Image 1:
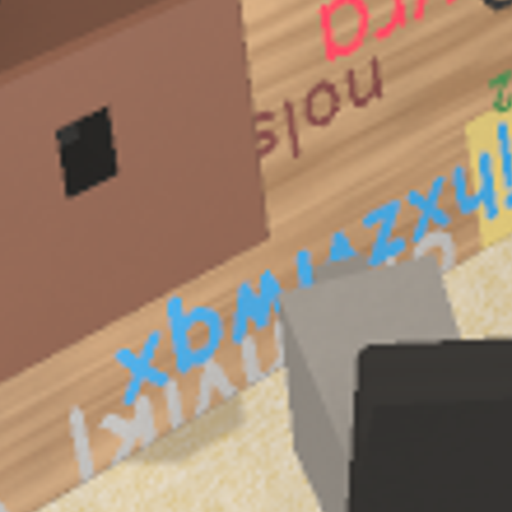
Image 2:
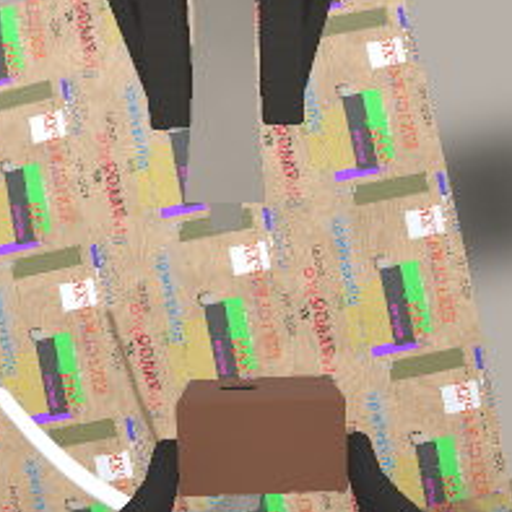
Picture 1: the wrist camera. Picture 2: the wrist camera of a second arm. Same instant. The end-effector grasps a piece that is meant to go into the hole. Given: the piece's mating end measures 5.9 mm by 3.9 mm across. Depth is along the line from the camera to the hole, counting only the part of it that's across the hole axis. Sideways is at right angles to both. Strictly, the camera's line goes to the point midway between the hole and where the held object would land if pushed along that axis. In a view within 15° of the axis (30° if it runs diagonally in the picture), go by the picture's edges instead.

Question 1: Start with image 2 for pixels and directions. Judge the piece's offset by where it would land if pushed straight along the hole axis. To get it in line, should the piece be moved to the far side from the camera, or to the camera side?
To the camera side, 4.8 mm.
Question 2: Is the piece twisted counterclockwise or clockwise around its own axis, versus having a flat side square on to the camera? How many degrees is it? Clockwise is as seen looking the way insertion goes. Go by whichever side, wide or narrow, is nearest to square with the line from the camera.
Can't tell exactly from this view: probably between 17° clockwise and 20° counterclockwise. I'd look again from closer, or from another side.
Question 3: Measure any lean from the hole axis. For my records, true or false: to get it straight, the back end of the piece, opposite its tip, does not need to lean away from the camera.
False
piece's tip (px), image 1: [340, 291]
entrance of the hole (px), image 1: [87, 152]
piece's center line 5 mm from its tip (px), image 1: [358, 338]
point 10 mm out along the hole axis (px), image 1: [151, 212]
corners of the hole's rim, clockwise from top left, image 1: [57, 130], [107, 106], [117, 174], [68, 198]
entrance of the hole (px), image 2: [238, 388]
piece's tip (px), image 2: [226, 228]
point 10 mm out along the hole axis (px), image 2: [236, 331]
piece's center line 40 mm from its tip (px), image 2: [224, 5]
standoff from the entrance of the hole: 28.4 mm
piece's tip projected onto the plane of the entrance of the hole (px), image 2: [232, 384]
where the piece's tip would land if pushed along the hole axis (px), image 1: [137, 114]
